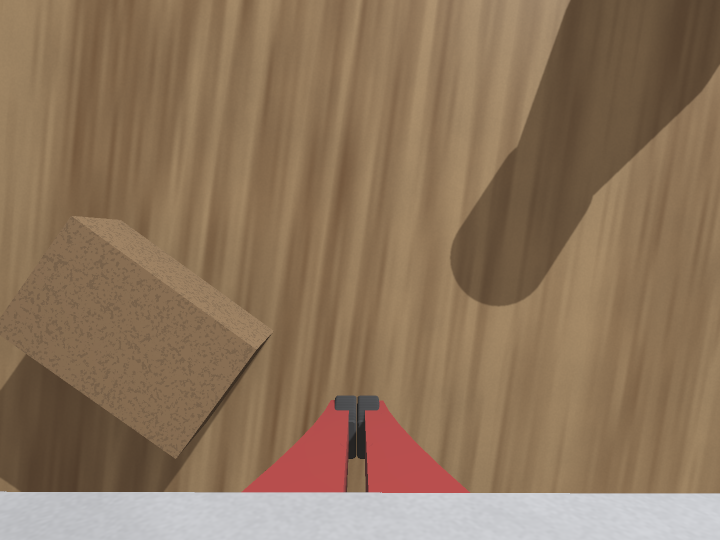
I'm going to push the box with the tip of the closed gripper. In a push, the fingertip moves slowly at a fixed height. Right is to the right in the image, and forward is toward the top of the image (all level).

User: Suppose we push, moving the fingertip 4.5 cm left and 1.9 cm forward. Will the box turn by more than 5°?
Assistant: No
